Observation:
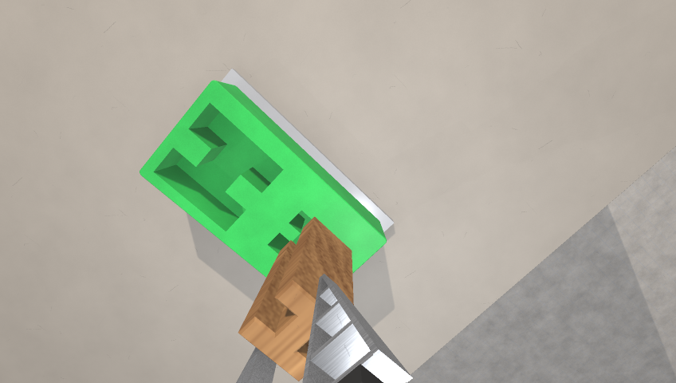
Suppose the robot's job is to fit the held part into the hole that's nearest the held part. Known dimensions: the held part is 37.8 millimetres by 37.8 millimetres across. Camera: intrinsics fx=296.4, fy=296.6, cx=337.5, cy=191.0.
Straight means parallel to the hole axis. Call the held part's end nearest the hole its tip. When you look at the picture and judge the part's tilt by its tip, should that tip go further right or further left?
The tip should go further left.
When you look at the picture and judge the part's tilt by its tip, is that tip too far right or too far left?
The tip is too far right.
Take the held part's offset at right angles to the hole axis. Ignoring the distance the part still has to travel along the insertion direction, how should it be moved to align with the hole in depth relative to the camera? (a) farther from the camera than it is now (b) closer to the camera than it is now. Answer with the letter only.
a
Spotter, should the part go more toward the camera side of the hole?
No
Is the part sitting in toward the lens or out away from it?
in
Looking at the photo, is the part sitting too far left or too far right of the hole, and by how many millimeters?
Too far right, 10.4 mm
